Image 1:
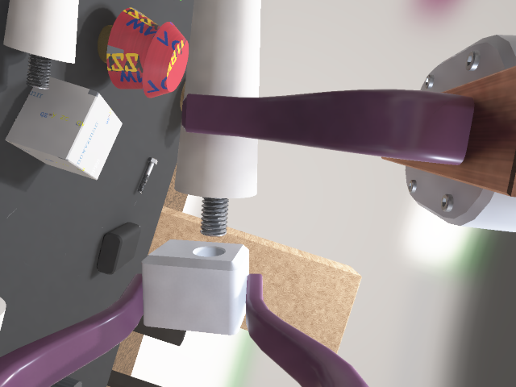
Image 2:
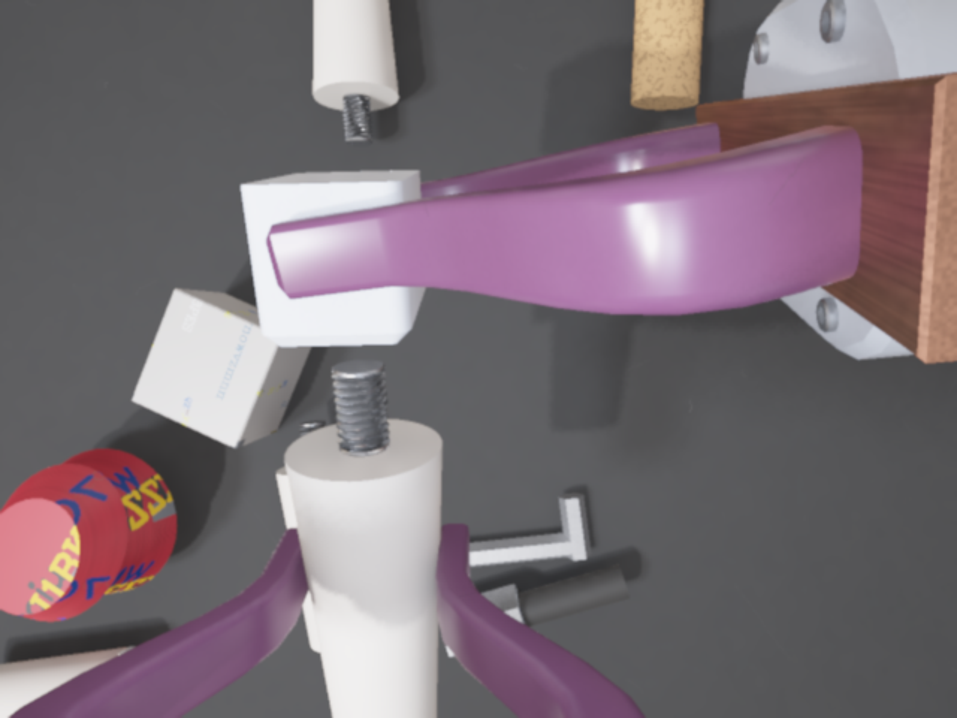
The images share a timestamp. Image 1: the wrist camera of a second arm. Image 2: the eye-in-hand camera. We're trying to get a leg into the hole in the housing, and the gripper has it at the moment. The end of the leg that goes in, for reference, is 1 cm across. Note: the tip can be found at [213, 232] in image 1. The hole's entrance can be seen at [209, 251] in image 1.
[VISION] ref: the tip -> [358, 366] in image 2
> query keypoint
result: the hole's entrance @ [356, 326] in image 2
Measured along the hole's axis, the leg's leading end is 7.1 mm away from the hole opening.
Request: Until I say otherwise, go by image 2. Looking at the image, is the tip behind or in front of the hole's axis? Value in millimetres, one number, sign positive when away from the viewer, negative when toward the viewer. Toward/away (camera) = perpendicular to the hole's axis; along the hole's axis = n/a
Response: -1.4

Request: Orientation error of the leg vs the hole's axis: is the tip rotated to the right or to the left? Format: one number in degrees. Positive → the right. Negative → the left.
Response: 1

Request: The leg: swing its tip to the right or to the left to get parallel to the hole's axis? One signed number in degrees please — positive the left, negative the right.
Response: 1

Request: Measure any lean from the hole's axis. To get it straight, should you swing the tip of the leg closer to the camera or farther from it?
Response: closer
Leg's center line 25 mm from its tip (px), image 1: [217, 165]
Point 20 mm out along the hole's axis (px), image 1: [209, 198]
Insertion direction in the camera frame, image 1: [-0.02, 0.99, 0.16]
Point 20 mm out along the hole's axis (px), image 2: [366, 427]
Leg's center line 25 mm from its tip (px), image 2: [368, 490]
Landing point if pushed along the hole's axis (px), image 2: [354, 329]
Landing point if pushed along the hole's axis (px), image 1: [213, 251]
